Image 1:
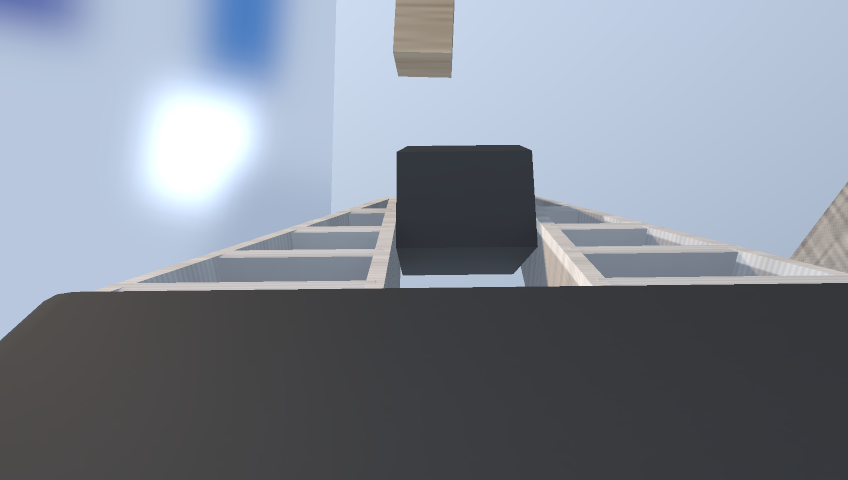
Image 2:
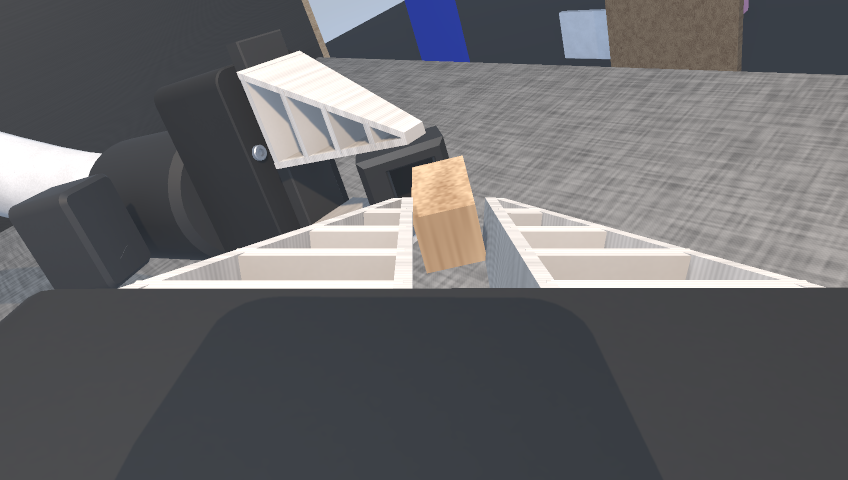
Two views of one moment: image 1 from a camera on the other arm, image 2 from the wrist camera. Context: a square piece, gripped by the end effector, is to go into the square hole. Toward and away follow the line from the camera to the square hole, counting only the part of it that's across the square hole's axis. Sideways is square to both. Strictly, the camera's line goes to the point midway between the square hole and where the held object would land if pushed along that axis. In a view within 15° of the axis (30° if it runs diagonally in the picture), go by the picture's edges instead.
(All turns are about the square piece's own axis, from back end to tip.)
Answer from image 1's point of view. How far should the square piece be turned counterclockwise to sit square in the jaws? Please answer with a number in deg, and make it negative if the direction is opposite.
14
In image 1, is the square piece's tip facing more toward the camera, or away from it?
Toward
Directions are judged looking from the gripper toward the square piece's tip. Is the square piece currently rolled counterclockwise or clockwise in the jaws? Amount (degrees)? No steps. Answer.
14 degrees counterclockwise
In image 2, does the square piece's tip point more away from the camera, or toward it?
Away
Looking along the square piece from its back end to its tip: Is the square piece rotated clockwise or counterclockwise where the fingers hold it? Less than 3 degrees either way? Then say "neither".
Counterclockwise
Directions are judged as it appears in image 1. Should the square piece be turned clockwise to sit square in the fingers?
No
